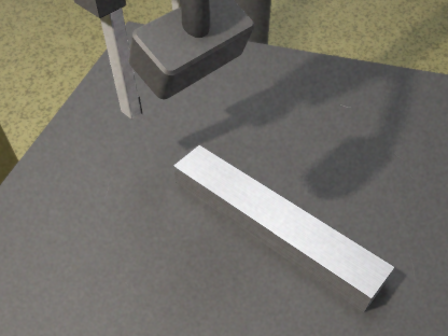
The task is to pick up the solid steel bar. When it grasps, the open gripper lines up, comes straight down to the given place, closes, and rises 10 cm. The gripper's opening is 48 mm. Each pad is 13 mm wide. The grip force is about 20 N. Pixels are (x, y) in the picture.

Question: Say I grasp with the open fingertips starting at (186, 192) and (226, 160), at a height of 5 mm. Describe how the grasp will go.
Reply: It swings in the fingers, since they grip too far from its center of mass.
